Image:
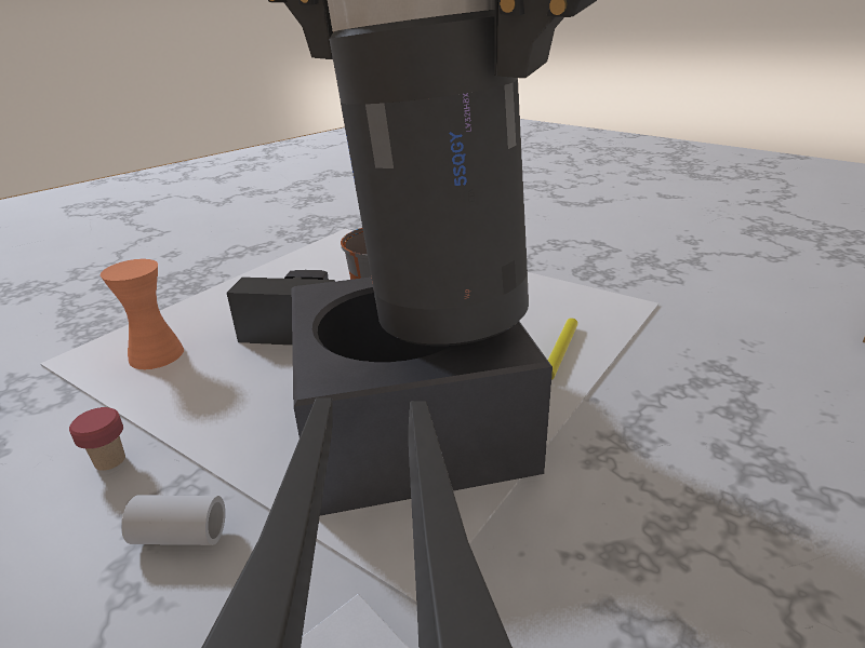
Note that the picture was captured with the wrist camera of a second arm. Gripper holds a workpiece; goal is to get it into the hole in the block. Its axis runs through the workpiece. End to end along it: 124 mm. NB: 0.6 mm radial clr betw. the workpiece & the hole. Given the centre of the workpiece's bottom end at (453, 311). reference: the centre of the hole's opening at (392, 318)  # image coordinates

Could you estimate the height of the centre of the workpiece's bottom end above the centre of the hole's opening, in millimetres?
3.7 mm

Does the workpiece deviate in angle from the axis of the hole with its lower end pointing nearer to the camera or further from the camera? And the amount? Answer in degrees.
Nearer, 3°

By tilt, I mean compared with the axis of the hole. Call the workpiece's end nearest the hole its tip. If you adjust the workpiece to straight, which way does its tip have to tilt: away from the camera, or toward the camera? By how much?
Away from the camera, 3 degrees

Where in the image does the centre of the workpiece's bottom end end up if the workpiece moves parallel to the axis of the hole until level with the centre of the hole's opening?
(453, 319)

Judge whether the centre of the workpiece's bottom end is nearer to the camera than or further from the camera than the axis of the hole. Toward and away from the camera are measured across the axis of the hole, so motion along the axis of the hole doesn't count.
Nearer

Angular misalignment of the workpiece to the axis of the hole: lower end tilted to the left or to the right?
Right

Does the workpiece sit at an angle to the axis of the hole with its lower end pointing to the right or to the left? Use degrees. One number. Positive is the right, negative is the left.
5

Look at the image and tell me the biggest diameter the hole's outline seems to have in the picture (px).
150 px

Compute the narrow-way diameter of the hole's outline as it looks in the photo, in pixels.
72 px

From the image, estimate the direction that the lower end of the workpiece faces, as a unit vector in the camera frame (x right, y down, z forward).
[0.12, 0.89, 0.44]

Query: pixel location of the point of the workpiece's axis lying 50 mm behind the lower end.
(440, 196)
